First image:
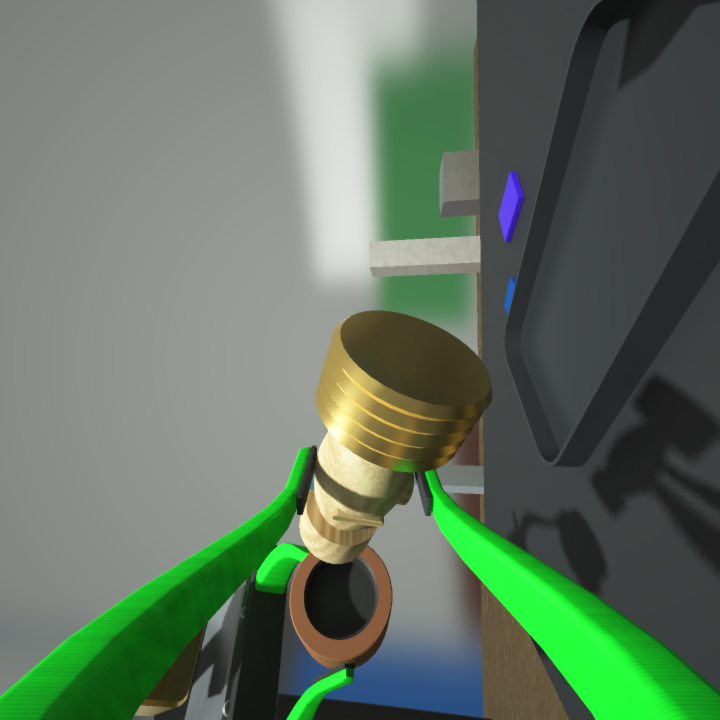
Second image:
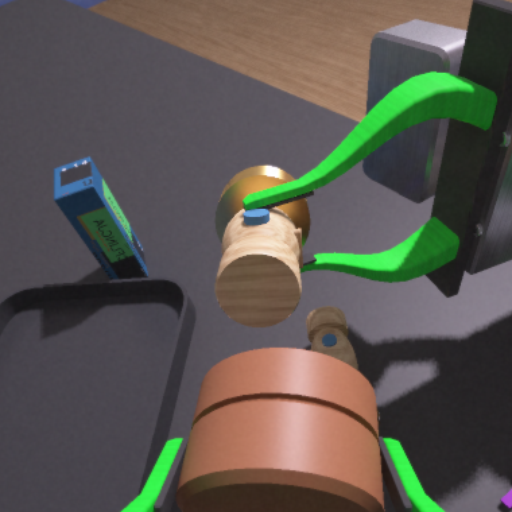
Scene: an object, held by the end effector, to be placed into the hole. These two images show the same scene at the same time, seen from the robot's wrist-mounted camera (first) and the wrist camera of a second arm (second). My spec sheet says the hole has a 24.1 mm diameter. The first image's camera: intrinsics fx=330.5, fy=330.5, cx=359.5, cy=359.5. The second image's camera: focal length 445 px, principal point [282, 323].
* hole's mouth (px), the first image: [341, 591]
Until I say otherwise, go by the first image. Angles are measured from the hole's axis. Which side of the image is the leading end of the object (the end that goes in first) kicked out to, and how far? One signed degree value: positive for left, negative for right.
17.5°
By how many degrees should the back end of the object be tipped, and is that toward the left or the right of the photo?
17.5°, toward the left.
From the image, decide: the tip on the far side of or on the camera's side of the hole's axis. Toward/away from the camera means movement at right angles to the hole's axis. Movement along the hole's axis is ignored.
far side
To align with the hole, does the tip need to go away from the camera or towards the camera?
towards
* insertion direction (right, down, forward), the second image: [-0.07, 0.75, -0.66]
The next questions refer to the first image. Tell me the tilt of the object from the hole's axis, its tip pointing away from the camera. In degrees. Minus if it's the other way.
-2.7
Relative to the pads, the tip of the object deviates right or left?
left
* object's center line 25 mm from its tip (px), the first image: [356, 479]
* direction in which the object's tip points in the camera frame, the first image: [-0.28, 0.79, 0.55]
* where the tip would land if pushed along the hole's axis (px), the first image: [339, 561]
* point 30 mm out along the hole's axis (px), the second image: [295, 297]
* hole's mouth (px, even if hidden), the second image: [287, 400]
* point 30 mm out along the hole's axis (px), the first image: [336, 561]
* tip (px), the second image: [258, 292]
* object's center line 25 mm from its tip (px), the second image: [260, 253]
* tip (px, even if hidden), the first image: [334, 526]
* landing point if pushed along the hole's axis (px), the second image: [242, 396]
